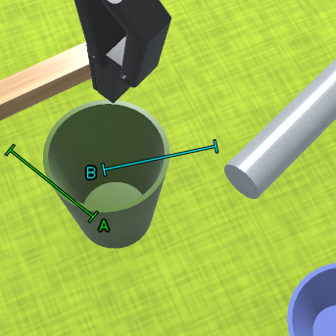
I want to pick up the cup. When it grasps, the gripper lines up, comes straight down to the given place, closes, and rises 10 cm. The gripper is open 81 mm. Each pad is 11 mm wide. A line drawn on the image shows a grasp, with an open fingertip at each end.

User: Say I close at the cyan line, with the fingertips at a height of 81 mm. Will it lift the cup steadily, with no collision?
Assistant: Yes.
